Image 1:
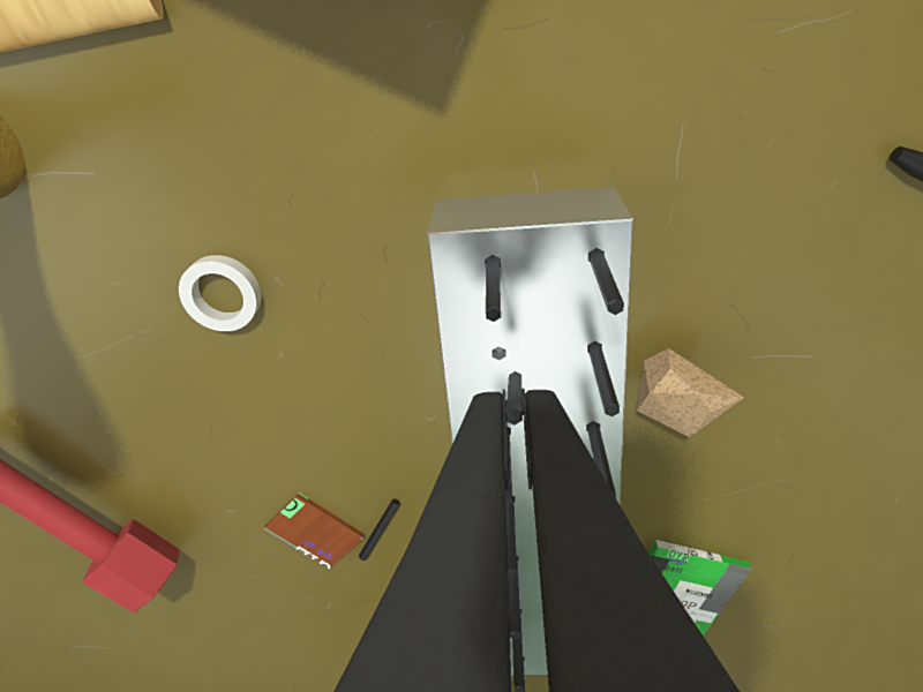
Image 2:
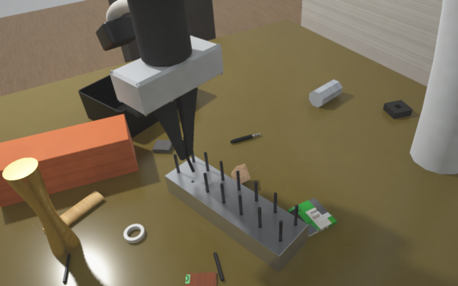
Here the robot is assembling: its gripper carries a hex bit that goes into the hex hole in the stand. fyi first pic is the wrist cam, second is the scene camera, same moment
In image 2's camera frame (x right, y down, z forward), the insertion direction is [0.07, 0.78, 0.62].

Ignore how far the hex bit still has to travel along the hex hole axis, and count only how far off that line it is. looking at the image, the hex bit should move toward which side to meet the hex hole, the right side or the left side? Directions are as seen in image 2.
the left side
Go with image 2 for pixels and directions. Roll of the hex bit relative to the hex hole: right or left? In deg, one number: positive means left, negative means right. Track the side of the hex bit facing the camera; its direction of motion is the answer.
0
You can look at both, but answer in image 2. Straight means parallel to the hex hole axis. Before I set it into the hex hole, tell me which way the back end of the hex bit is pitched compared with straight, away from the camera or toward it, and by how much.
Away from the camera by 15°
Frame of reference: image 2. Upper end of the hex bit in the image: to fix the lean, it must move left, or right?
right
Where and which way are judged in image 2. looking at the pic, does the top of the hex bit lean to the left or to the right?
left
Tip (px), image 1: [515, 377]
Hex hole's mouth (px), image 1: [498, 353]
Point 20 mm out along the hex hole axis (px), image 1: [499, 393]
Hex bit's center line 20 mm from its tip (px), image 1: [514, 398]
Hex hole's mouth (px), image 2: [192, 181]
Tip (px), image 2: [193, 171]
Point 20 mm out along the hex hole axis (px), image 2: [190, 169]
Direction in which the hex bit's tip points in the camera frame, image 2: [0.32, 0.85, 0.42]
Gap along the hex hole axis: 13.3 mm
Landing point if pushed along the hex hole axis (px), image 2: [195, 179]
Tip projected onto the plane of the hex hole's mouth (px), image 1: [513, 352]
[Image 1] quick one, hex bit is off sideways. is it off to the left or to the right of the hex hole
to the right
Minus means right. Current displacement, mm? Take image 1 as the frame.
-4.1 mm
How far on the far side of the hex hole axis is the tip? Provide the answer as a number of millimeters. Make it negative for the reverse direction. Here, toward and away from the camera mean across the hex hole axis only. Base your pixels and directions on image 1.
-0.2
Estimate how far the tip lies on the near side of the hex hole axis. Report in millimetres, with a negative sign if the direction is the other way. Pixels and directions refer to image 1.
0.2
